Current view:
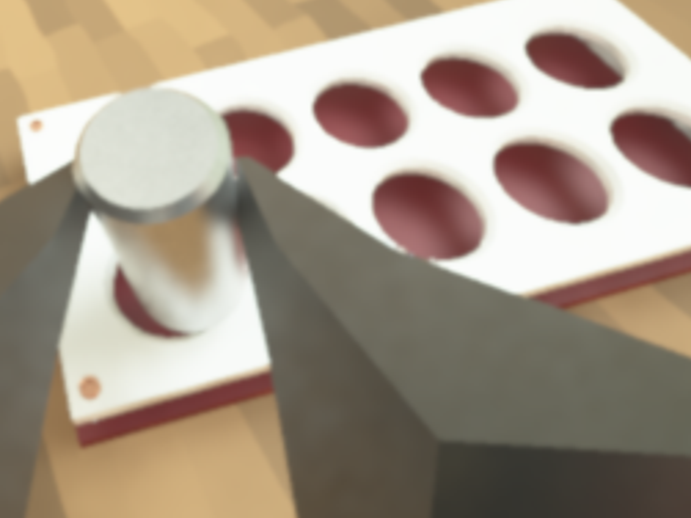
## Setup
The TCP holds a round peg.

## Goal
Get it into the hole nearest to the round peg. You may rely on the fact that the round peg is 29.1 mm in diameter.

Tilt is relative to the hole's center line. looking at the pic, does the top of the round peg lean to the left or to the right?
left
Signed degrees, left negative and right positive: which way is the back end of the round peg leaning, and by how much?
-7.0°
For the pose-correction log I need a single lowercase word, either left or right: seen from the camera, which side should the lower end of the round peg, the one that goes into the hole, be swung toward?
left
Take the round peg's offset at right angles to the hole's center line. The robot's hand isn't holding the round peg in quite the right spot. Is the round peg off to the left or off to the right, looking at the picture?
It's off to the right.
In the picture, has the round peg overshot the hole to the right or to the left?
It has overshot to the right.
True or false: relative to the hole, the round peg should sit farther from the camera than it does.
True
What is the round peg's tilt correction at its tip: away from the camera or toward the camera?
The tip needs 4.6° toward the camera.
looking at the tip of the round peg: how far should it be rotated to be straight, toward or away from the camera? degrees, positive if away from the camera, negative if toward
-4.6°
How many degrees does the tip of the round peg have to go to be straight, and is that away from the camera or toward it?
4.6°, toward the camera
